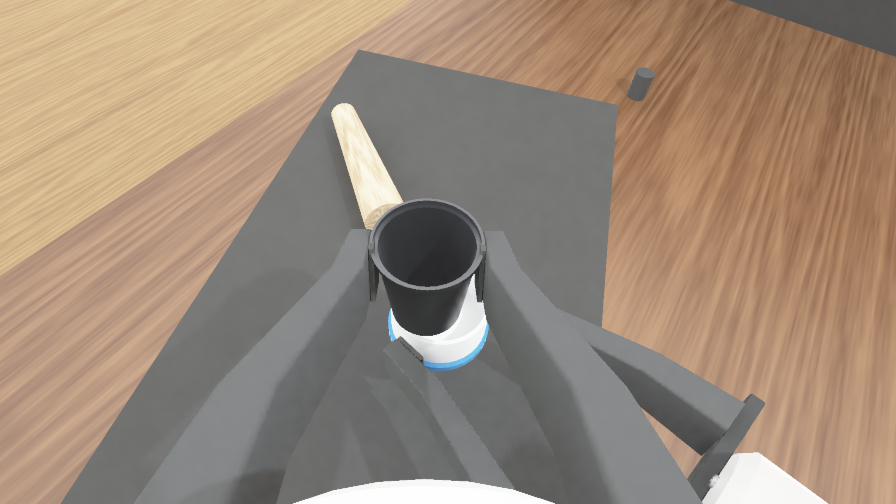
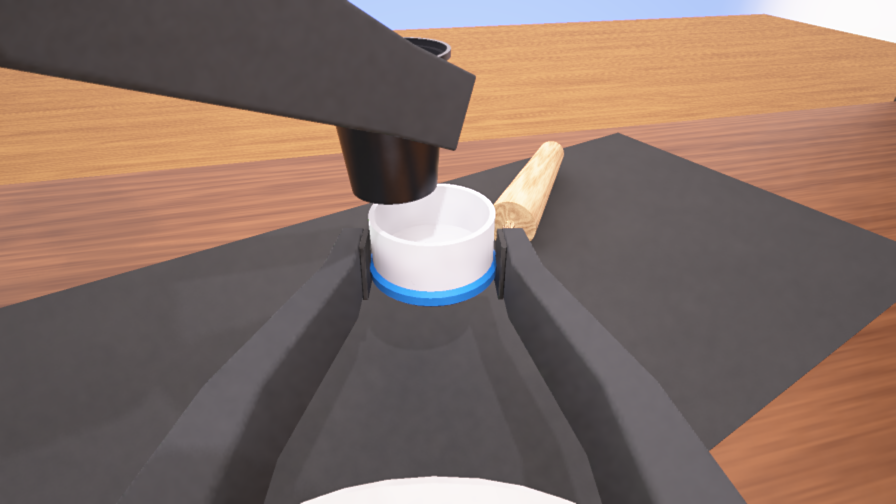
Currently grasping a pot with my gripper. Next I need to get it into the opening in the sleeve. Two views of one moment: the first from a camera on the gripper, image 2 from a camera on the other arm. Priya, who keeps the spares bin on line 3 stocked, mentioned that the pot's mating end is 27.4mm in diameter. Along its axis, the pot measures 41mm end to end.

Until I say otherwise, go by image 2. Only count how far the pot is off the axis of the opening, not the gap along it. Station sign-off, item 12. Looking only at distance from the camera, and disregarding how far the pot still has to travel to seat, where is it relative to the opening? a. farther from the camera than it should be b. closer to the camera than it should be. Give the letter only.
b
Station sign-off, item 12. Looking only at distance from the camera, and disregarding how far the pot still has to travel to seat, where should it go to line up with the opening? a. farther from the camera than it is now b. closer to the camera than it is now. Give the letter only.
a
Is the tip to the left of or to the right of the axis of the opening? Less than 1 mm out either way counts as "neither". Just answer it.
left
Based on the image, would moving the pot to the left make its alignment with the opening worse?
Yes
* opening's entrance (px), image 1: [441, 298]
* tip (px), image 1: [426, 305]
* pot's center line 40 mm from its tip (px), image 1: [427, 243]
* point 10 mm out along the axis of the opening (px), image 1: [442, 286]
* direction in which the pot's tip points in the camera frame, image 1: [-0.04, 0.59, 0.80]
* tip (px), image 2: [394, 185]
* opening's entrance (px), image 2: [431, 211]
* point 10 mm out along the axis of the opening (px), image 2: [431, 184]
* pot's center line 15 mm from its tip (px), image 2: [390, 140]
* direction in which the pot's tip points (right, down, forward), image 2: [0.03, 0.84, 0.54]
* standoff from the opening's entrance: 12 mm
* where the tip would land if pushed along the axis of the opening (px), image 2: [397, 216]
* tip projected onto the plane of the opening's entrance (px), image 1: [425, 319]
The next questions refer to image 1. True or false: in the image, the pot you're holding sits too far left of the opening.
True
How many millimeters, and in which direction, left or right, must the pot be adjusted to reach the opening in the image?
6 mm, right
